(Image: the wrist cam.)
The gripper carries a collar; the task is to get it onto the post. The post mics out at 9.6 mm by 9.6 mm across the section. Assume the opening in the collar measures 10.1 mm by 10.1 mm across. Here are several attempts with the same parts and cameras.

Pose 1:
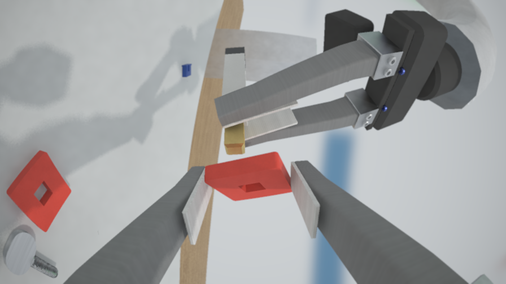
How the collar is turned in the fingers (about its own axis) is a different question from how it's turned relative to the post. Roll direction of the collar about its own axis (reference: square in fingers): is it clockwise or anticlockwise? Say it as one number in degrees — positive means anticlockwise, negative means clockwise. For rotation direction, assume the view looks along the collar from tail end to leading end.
18
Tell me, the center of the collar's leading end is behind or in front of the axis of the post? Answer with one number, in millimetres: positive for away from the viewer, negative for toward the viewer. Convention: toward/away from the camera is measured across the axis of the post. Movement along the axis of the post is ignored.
1.8
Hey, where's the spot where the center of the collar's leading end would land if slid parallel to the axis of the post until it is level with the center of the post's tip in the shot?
(250,152)
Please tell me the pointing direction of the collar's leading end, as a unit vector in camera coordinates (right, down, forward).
[-0.05, -0.84, 0.54]

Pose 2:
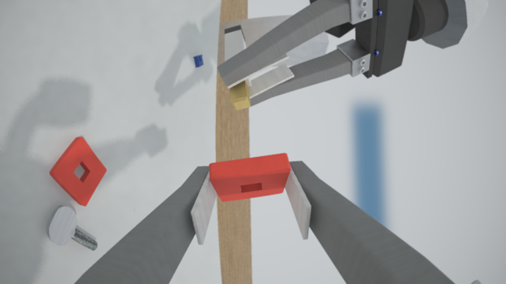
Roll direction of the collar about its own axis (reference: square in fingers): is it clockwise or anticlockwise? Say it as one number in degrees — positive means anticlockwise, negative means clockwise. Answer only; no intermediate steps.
0
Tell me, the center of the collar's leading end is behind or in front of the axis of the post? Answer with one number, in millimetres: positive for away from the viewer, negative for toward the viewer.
1.5
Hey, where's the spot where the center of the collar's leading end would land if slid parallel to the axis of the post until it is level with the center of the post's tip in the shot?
(242,106)
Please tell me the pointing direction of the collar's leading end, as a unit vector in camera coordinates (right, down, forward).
[-0.15, -0.84, 0.53]

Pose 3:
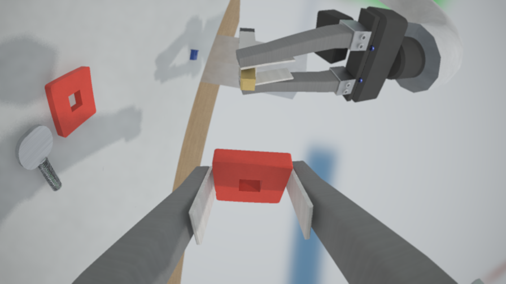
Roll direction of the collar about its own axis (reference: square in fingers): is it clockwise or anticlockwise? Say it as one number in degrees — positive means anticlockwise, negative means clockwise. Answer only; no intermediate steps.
-7
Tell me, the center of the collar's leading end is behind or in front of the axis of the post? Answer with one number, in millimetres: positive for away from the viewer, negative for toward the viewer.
2.6
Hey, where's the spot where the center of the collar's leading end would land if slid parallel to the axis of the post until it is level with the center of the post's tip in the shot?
(247,89)
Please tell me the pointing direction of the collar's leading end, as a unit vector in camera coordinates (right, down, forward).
[0.01, -0.72, 0.70]

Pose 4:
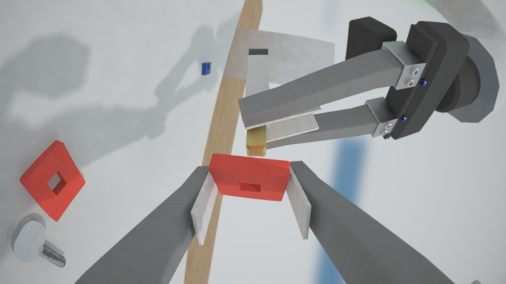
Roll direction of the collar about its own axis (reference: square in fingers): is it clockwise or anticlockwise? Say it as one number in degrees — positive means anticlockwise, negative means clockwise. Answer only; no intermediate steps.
0
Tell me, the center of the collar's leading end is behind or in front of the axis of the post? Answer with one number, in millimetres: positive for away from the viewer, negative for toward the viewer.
1.5
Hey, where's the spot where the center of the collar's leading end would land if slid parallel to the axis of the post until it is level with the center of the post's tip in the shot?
(252,154)
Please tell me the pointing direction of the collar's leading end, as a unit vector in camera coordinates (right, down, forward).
[0.13, -0.83, 0.54]

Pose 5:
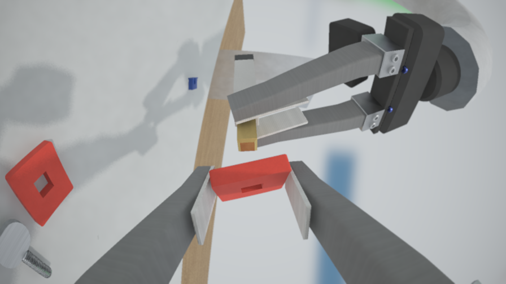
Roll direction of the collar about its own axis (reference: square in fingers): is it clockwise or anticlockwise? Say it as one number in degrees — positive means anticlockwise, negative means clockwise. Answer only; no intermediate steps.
-1
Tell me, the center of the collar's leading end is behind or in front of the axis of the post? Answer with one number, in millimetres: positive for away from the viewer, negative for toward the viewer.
5.1
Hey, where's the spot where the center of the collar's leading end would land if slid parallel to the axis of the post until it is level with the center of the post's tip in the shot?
(247,153)
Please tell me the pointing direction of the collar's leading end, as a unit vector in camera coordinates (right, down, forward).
[-0.23, -0.87, 0.43]

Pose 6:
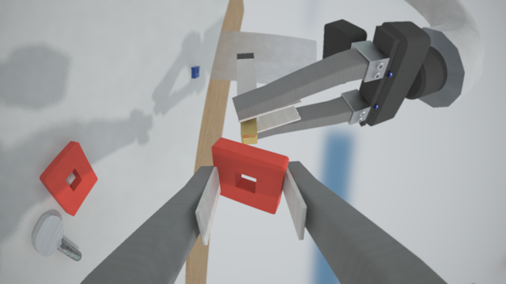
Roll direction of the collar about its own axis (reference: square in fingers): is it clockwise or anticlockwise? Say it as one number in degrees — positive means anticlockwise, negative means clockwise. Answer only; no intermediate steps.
-5
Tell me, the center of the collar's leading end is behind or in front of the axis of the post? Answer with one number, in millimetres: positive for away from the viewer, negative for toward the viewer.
-11.8
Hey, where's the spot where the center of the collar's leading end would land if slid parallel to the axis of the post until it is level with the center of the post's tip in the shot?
(249,129)
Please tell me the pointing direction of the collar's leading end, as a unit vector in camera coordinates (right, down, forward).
[0.39, -0.53, 0.75]

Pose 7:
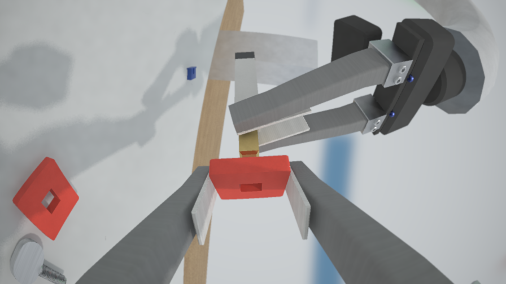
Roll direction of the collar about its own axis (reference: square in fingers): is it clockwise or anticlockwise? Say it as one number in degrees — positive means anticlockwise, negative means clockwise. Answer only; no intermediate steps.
0
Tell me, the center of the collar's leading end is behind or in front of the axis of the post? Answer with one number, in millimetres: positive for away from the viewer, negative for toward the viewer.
0.0
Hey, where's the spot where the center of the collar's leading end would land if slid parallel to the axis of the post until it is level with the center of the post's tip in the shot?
(249,158)
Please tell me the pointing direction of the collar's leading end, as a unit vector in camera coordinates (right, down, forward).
[-0.05, -0.83, 0.55]
